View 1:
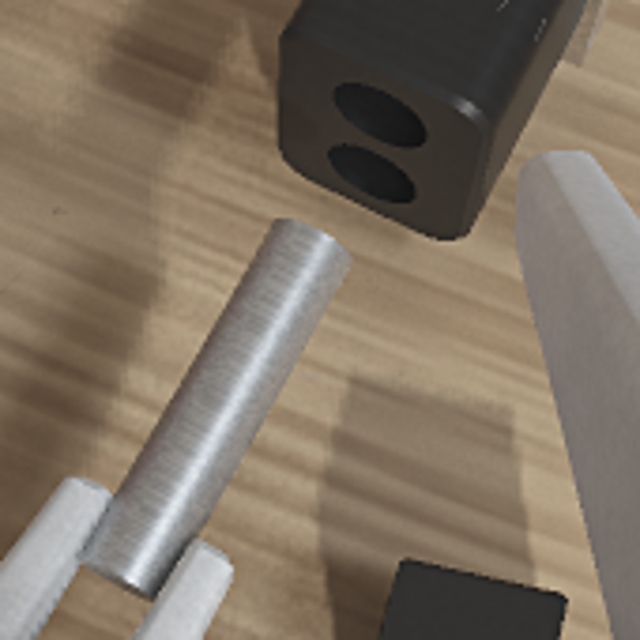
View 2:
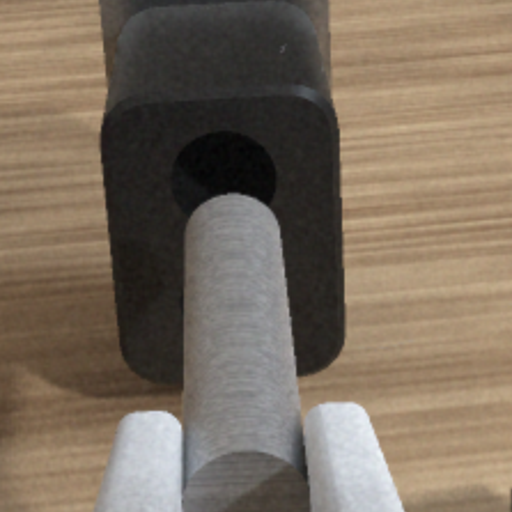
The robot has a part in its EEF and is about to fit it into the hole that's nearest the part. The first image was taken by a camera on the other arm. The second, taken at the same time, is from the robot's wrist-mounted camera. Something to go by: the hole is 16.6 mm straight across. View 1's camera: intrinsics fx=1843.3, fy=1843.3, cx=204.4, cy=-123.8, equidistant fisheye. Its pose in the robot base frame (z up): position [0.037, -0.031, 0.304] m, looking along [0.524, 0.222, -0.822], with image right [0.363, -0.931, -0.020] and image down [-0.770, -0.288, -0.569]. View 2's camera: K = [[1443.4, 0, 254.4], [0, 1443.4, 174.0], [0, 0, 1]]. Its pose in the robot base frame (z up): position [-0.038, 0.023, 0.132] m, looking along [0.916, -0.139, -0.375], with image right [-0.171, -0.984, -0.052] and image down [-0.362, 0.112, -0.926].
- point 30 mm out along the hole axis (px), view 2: (226, 263)
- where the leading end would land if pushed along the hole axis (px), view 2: (229, 171)
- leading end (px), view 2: (232, 237)
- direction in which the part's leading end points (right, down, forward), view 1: [0.48, -0.76, 0.44]
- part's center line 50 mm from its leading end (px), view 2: (243, 453)
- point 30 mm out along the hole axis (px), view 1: (289, 272)
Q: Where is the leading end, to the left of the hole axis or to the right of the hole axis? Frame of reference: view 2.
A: right
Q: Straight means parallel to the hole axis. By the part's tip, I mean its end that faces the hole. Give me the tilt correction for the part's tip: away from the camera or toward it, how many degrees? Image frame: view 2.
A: Away from the camera, 4°
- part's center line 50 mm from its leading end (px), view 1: (148, 529)
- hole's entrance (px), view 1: (380, 116)
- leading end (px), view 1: (312, 242)
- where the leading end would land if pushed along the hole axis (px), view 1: (386, 114)
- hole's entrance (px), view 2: (223, 180)
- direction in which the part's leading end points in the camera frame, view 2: [-0.04, -0.43, 0.90]
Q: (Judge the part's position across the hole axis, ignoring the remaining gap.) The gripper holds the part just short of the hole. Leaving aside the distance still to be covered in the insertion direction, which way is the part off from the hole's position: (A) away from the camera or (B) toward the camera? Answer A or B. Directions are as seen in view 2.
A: B
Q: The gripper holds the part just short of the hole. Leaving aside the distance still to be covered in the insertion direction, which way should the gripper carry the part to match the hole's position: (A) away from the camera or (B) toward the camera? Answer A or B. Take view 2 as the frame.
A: A
